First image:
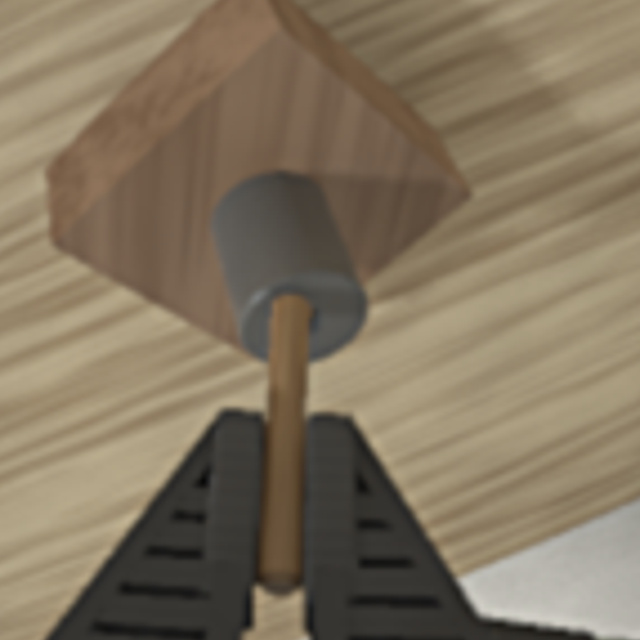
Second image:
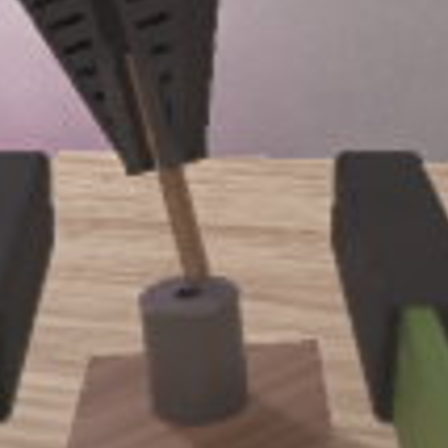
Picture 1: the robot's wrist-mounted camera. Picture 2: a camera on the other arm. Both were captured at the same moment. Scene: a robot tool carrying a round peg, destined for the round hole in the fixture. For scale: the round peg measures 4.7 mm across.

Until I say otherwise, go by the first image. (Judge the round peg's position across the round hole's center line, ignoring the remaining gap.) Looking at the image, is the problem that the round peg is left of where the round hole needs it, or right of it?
It's left of it.
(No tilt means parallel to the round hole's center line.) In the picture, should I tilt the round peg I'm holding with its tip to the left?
Yes
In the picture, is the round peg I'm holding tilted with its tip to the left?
No
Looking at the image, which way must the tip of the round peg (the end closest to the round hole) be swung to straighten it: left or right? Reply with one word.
left
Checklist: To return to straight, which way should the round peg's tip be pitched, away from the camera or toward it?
The tip should be pitched 6° toward the camera.
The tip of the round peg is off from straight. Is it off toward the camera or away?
away
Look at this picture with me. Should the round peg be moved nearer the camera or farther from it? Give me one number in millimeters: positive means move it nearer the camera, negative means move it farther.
-4.9 mm
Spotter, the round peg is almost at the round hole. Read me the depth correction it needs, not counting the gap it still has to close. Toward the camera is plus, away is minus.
-4.9 mm
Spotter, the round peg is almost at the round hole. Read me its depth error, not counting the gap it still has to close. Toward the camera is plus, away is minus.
+4.9 mm
